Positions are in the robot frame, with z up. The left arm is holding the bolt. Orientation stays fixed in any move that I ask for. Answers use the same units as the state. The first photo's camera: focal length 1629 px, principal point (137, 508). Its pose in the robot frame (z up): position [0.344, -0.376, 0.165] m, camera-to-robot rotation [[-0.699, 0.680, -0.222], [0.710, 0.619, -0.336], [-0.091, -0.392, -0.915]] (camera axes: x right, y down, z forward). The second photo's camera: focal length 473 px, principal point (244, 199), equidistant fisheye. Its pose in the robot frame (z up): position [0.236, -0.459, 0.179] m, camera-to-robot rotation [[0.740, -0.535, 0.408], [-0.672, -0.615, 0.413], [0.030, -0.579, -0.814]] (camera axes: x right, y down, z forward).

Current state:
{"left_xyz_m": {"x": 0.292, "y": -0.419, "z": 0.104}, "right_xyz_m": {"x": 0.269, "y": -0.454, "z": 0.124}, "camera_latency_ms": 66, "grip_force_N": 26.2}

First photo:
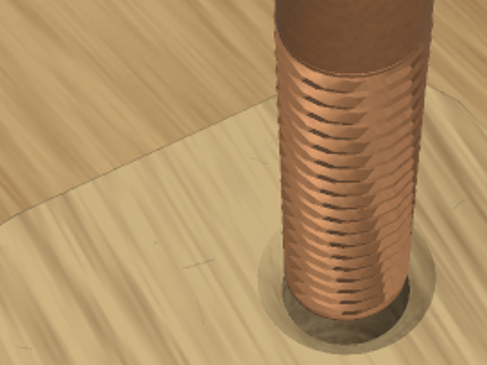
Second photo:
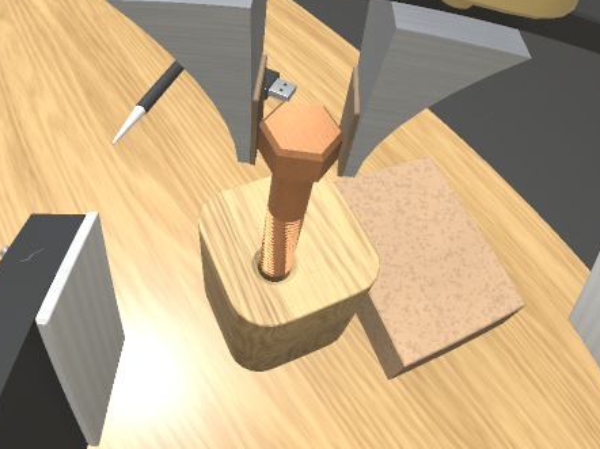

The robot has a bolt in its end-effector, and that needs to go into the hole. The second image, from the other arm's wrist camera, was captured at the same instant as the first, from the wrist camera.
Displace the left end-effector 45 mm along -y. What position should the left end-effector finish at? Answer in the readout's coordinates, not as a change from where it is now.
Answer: {"x": 0.292, "y": -0.464, "z": 0.104}
